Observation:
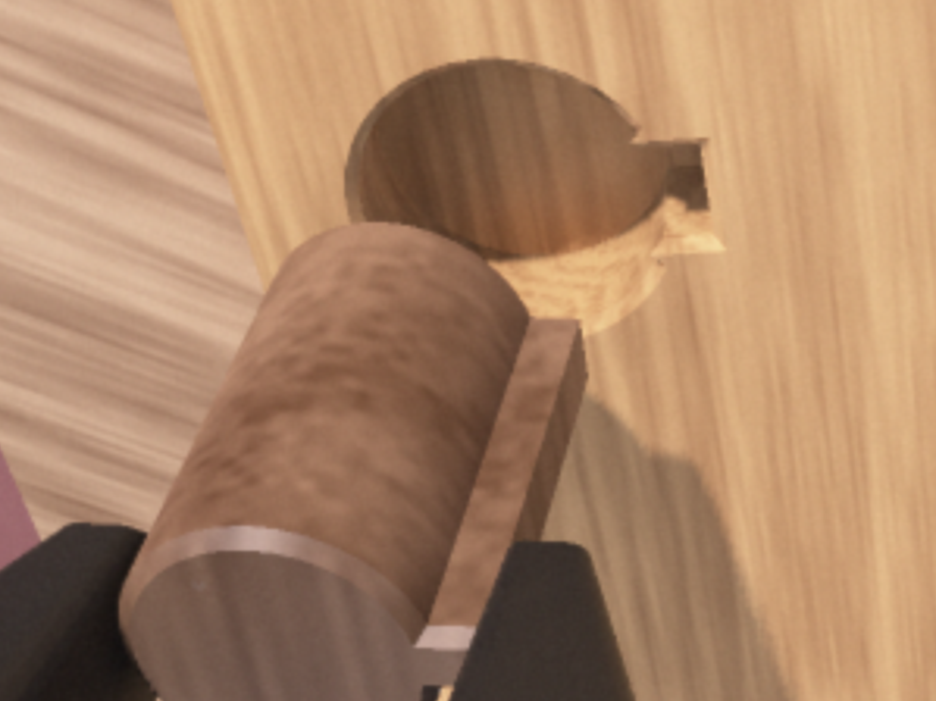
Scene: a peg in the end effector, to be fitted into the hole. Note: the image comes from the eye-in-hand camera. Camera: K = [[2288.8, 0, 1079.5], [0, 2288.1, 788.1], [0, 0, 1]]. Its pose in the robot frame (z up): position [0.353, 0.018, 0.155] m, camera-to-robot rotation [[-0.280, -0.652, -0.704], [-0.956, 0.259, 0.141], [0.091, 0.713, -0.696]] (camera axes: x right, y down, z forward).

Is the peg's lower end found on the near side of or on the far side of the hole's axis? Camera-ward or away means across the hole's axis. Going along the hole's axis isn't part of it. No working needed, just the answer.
Far side

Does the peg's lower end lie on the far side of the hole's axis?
Yes

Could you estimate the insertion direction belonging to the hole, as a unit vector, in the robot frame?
[0.00, 0.00, -1.00]

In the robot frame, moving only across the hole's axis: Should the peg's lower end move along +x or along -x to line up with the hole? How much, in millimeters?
+x, 1.9 mm

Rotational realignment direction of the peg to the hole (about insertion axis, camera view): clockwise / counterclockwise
counterclockwise

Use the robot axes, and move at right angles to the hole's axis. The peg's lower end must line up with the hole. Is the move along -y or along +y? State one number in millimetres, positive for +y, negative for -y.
-6.9

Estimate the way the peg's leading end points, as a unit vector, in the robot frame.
[-0.04, -0.10, -0.99]

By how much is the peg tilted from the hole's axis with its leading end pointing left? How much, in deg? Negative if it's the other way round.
-6

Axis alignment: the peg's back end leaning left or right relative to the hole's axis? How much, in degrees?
Left, 6 degrees

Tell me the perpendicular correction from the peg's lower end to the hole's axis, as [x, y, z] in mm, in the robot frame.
[1.9, -6.9, 0.0]

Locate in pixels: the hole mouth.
[513, 208]

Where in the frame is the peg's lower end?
[408, 333]

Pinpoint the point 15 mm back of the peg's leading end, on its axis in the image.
[344, 494]

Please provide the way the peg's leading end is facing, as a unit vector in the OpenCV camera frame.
[0.02, -0.71, 0.71]

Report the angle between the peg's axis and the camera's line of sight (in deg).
37 degrees

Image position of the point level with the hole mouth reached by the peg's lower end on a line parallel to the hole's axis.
[421, 269]

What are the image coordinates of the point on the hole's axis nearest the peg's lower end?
[503, 271]
